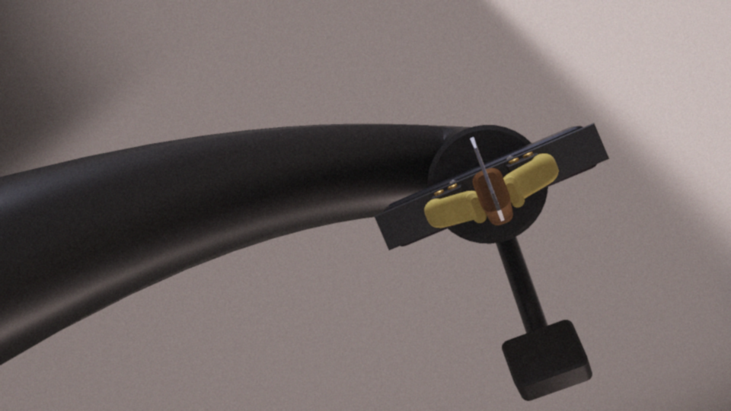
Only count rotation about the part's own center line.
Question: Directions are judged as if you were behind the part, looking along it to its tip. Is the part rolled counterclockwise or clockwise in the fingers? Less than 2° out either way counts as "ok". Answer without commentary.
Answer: Counterclockwise

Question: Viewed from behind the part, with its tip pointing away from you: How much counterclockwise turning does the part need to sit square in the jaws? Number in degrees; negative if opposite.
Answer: -3

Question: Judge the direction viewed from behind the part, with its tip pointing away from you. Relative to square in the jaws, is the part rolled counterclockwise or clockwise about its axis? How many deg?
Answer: 3° counterclockwise
